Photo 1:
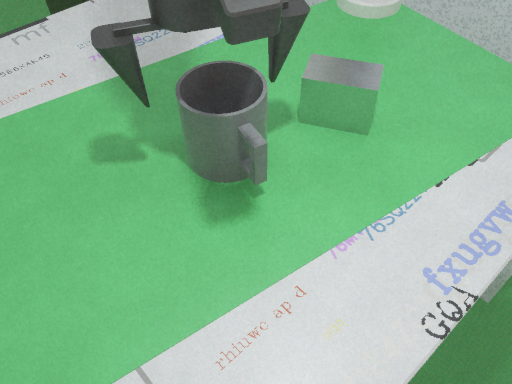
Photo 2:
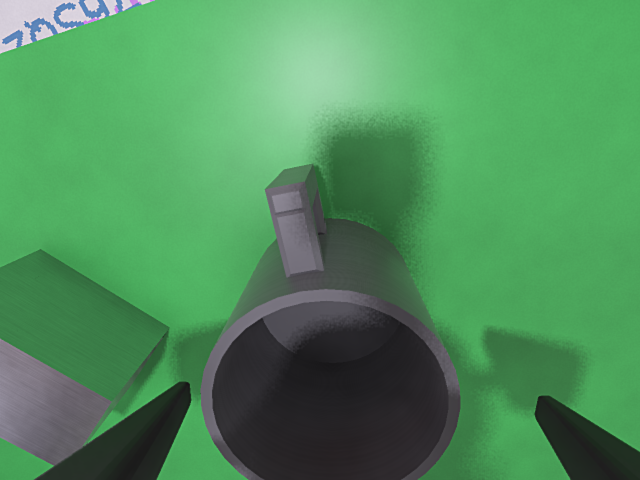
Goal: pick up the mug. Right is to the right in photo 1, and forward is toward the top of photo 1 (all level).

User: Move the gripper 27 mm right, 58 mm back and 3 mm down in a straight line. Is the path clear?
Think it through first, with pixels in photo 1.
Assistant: Path of the gripper's tip: (211, 92) to (241, 141)
Height above the table: 78 mm to 75 mm
Nothing is in the way.
Answer: Yes.
